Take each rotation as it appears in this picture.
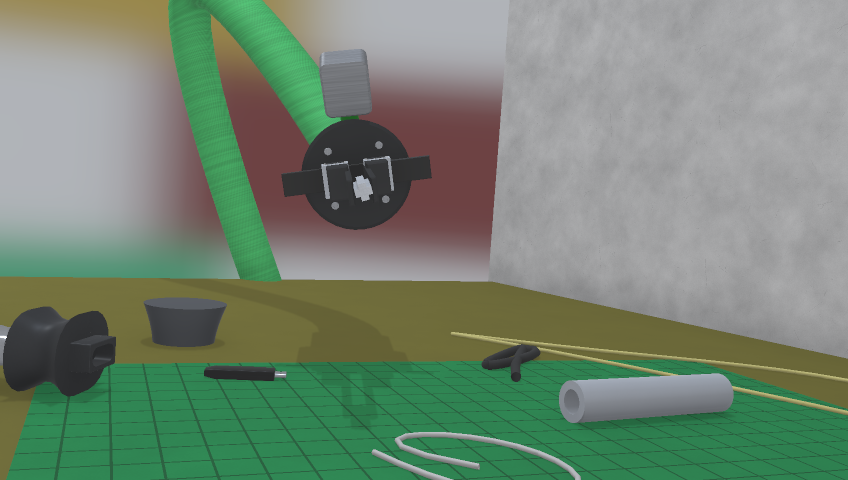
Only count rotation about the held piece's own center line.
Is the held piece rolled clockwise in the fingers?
No
